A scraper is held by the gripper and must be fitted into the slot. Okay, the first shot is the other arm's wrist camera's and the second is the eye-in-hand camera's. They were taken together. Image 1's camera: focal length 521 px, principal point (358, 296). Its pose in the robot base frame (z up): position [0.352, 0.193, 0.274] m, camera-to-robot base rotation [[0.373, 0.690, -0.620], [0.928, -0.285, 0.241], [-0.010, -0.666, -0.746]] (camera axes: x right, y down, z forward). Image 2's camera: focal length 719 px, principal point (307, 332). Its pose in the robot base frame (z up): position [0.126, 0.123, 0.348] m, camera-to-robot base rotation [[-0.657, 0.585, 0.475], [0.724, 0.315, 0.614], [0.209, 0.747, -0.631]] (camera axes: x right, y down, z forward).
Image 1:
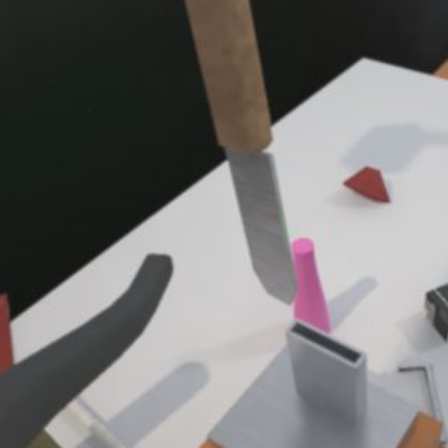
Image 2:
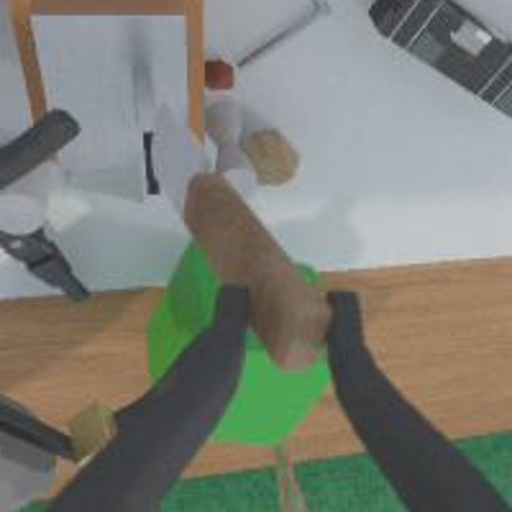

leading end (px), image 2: (154, 131)

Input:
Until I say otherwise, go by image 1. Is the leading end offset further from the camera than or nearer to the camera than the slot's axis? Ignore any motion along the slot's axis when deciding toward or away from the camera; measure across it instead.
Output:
further

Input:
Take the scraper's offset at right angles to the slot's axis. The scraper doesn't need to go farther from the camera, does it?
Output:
No, it doesn't.
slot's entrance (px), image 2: (151, 164)
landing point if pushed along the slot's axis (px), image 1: (282, 316)

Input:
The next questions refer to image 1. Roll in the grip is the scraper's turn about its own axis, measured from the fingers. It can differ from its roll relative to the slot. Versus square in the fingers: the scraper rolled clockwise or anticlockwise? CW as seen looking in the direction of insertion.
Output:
clockwise
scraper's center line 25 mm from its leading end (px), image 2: (175, 160)
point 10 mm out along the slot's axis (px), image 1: (323, 323)

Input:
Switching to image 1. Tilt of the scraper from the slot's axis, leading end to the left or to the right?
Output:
right

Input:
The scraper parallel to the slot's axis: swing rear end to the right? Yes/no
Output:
yes
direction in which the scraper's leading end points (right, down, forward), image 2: [-0.41, -0.56, 0.72]
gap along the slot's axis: 9 mm

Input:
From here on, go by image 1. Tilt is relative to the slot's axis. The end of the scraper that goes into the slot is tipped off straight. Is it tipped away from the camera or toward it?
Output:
toward

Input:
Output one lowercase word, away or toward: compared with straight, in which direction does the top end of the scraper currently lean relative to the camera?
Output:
away
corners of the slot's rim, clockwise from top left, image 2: (142, 131), (156, 131), (160, 194), (147, 195)

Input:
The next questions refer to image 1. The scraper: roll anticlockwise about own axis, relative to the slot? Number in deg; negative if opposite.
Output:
-13

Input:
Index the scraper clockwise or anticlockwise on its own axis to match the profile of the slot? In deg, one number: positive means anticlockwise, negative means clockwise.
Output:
13
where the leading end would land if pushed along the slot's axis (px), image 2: (152, 115)
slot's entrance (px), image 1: (325, 342)
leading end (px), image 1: (278, 299)
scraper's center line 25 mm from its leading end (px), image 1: (265, 233)
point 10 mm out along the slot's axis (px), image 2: (153, 181)

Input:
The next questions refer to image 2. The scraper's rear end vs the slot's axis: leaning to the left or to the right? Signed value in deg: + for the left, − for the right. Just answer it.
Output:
-12

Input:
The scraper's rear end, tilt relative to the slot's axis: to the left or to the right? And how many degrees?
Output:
12° right
